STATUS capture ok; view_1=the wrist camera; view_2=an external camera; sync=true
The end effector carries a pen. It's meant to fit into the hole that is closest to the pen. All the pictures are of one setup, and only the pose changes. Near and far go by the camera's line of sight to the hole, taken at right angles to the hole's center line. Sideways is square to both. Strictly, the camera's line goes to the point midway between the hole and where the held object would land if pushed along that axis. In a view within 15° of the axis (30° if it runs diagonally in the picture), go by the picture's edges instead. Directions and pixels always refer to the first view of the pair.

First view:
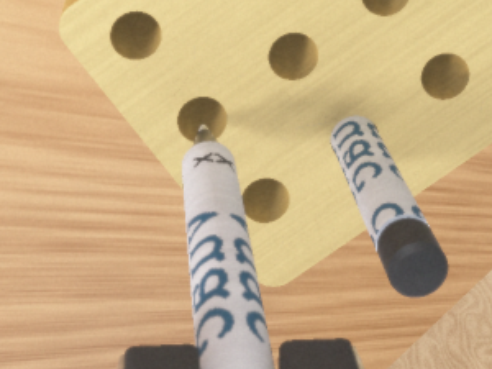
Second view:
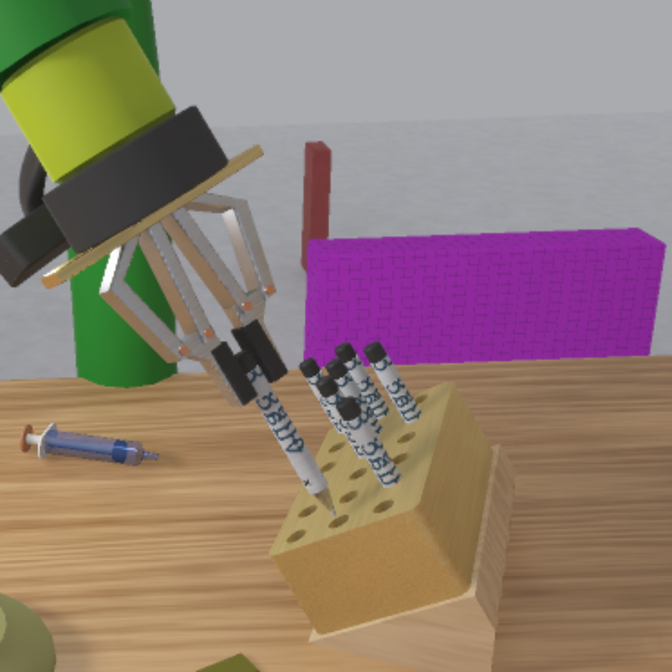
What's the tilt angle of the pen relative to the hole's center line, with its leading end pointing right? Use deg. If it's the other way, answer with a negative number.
0

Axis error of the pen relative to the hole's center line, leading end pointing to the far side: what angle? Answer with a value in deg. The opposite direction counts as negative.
0

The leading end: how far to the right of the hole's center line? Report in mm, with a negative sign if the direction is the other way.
0.0
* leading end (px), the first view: (203, 126)
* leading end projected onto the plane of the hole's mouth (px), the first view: (202, 120)

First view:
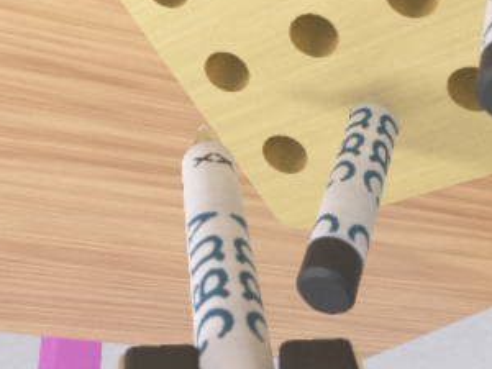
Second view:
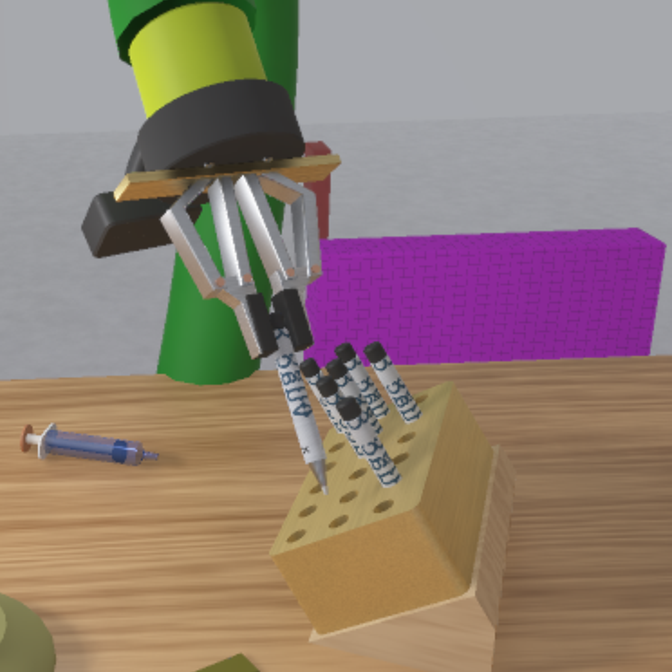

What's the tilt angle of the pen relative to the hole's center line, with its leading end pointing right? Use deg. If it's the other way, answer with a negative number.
-16

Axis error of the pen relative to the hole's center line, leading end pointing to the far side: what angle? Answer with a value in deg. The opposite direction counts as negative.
+22
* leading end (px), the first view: (203, 126)
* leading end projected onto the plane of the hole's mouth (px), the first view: (226, 84)
